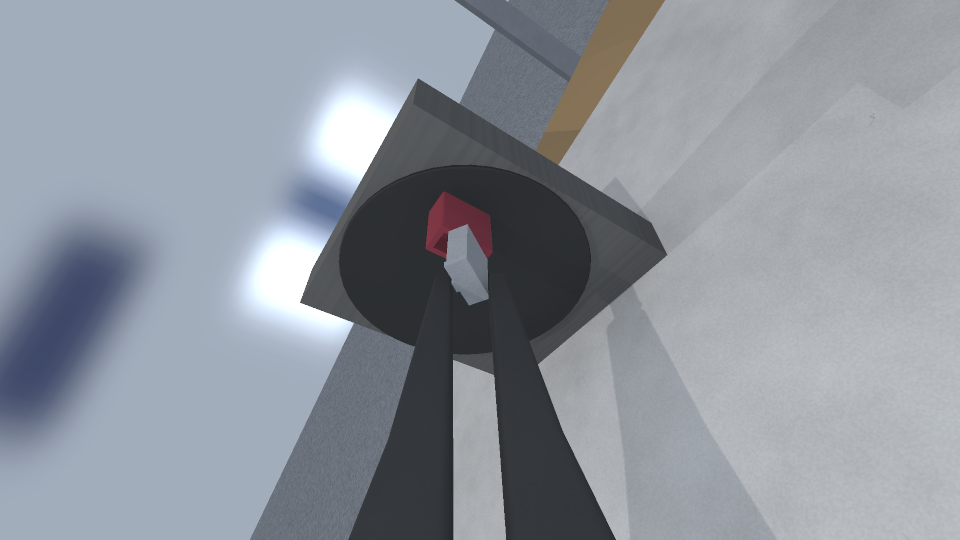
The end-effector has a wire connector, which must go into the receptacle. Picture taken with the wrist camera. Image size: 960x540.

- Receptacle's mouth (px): (459, 250)
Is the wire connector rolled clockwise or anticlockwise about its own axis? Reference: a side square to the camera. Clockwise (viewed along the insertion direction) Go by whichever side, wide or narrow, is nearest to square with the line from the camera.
Anticlockwise
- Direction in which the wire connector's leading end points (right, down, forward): [-0.01, -0.64, 0.77]
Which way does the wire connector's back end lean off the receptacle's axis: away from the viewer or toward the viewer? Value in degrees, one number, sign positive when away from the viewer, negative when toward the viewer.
-2
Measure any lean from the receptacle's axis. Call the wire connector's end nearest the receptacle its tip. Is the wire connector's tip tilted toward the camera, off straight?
No.
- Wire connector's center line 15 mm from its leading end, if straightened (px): (468, 276)
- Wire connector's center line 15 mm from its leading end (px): (467, 274)
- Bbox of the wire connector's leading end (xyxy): [448, 223, 487, 265]
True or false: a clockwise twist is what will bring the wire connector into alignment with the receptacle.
False
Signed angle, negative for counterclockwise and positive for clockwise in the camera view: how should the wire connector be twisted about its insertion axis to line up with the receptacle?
-32°
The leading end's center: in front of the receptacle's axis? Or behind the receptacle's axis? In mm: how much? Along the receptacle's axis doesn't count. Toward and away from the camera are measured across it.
In front, 4.5 mm
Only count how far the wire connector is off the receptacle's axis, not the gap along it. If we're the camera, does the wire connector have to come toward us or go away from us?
away from us
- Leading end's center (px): (468, 245)
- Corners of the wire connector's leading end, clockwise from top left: (448, 230), (467, 223), (487, 258), (469, 265)
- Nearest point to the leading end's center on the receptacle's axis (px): (459, 255)
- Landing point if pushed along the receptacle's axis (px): (468, 239)
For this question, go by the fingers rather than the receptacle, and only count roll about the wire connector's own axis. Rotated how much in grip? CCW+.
+24°
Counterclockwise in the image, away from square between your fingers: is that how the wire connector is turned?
Yes
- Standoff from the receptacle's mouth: 3.0 mm
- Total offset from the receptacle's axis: 5.5 mm
